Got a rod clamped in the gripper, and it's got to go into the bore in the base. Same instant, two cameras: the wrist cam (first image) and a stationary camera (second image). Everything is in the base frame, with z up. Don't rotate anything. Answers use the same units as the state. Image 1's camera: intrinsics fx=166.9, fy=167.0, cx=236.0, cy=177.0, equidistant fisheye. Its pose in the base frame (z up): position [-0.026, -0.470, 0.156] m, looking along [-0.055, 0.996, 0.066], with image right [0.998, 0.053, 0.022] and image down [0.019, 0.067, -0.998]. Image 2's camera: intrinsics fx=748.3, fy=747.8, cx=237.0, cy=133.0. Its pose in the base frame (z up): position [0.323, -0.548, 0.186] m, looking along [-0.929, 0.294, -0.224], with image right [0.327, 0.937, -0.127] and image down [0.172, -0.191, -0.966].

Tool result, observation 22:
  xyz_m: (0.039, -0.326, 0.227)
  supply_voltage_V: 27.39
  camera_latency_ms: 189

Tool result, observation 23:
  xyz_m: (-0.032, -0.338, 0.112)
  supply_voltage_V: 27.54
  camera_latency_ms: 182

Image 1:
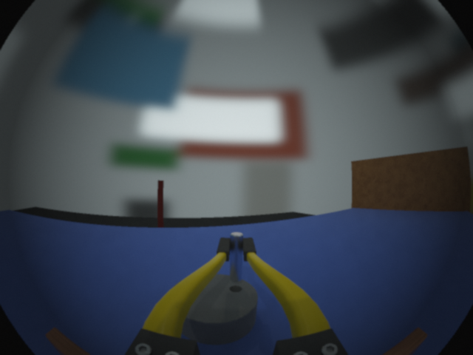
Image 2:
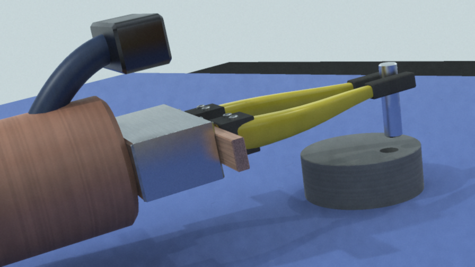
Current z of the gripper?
0.112
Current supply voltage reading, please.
27.54 V
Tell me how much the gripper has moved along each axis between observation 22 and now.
(-0.071, -0.012, -0.115)
